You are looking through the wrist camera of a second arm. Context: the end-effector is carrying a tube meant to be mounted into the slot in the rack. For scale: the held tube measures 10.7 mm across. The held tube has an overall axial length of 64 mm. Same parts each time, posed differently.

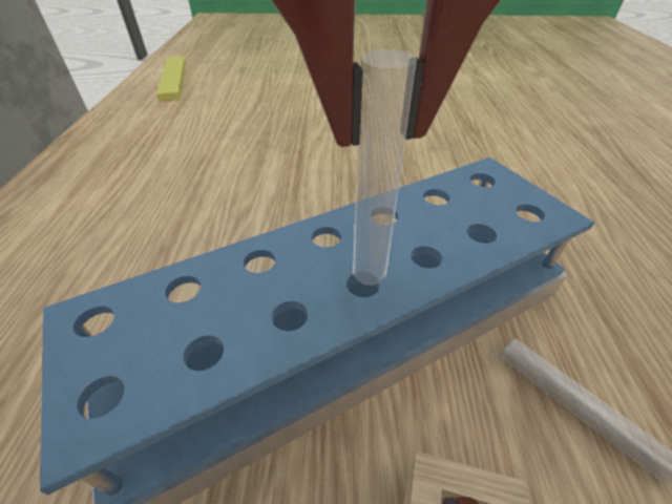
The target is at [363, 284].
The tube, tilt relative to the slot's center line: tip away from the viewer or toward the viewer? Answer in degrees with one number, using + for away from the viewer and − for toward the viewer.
1
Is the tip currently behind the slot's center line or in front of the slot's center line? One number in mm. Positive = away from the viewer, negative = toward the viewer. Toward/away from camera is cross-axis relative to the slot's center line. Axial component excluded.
-5.1

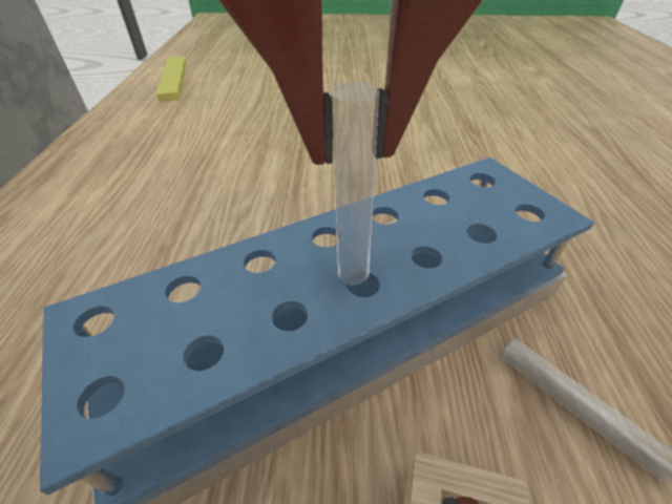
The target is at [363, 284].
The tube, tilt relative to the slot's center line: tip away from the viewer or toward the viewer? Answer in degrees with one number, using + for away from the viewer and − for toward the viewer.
2
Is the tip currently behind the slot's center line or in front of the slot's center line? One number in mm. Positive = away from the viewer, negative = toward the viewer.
1.7

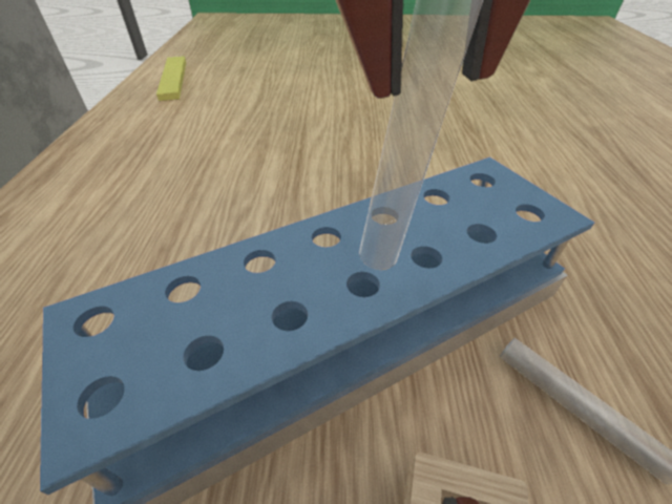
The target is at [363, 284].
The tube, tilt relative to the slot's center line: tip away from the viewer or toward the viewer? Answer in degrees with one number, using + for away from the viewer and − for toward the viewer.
-2
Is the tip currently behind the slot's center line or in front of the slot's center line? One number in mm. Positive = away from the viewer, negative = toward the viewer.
-11.7

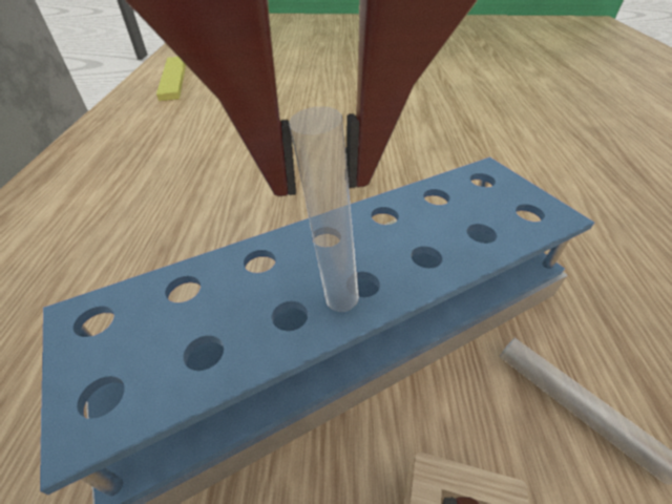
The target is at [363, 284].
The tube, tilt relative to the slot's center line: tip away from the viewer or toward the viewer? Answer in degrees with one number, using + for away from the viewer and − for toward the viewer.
5
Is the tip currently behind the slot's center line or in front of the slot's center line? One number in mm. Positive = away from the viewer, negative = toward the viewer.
-9.7

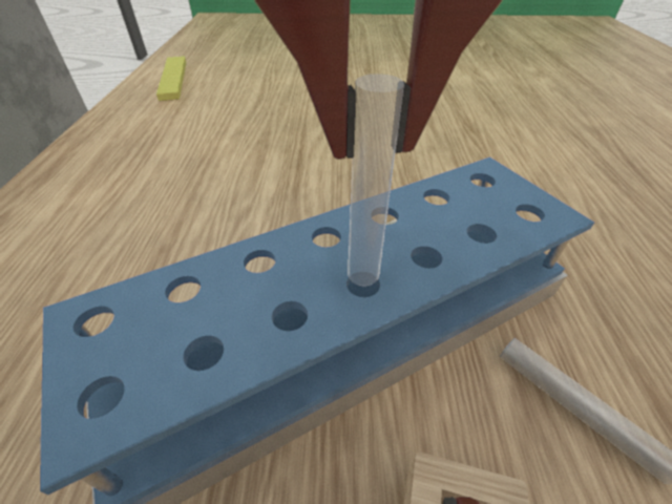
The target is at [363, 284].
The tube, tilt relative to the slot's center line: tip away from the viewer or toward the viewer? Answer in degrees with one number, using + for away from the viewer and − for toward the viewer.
0
